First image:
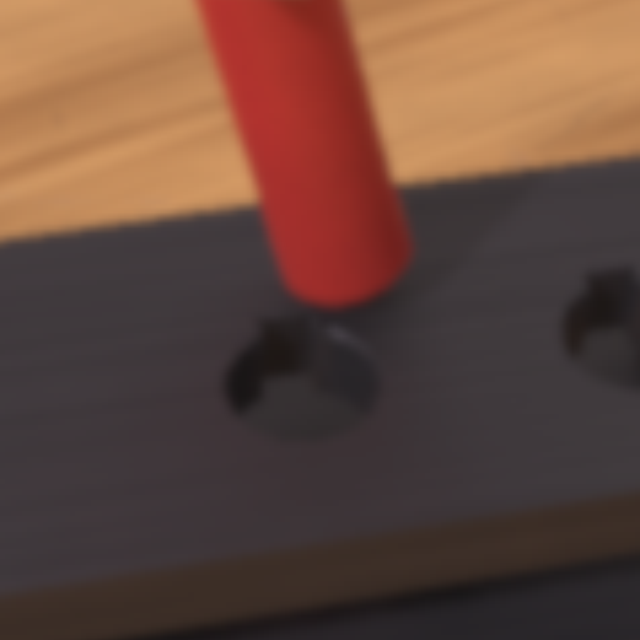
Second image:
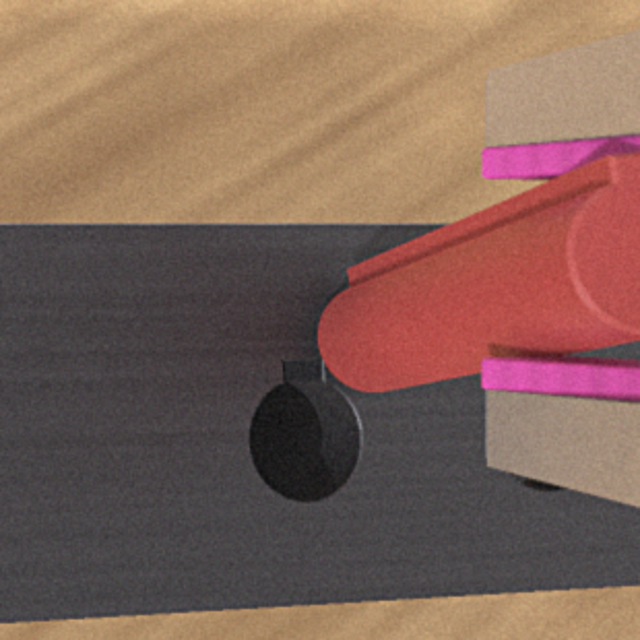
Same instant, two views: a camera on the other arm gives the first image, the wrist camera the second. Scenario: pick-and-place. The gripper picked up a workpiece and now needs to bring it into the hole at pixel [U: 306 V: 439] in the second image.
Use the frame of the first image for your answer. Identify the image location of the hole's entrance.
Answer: (302, 382)
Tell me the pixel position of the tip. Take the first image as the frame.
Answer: (347, 260)
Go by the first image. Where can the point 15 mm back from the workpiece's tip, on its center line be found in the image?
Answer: (303, 111)
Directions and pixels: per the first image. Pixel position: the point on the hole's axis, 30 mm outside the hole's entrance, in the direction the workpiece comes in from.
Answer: (304, 69)
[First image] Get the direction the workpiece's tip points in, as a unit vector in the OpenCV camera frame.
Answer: [0.14, 0.66, 0.74]
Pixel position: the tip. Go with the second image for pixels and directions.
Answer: (370, 338)
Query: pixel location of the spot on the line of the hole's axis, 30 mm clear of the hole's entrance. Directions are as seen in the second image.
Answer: (509, 451)
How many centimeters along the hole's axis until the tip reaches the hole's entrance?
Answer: 0.29 cm
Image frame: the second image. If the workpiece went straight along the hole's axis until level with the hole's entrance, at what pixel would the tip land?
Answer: (354, 339)
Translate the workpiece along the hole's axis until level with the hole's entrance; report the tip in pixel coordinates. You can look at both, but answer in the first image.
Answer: (347, 287)
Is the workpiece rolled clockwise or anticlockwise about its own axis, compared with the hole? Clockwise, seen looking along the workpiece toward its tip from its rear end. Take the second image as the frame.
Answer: anticlockwise
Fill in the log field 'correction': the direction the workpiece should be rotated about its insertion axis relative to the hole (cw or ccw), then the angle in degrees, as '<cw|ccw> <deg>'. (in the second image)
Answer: cw 4.4
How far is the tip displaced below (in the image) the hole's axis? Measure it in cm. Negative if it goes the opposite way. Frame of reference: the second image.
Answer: -0.95
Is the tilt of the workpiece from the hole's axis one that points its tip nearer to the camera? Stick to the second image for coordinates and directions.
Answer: no
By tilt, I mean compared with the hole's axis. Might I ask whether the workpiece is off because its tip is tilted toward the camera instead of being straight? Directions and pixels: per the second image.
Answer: No
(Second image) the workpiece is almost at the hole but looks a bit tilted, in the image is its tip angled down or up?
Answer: its tip is angled down.
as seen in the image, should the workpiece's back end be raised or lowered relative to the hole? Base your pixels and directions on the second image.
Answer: it should be lowered.
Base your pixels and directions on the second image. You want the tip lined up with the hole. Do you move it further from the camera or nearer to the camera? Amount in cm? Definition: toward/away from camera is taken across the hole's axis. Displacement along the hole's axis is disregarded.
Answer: 0.52 cm nearer
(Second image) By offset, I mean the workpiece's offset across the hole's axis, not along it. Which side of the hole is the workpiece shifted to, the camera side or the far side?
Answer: The far side, 5.2 mm.
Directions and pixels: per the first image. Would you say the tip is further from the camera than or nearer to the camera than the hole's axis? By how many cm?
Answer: 1.02 cm further
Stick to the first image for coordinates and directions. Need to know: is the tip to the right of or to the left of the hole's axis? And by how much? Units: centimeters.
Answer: 0.33 cm right
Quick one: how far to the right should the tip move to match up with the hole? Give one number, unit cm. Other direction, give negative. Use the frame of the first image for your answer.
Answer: -0.33
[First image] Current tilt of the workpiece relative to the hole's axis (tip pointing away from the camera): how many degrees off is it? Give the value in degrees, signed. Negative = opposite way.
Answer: -1.7
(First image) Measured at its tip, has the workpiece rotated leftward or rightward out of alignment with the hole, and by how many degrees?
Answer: Rightward, 13.7°
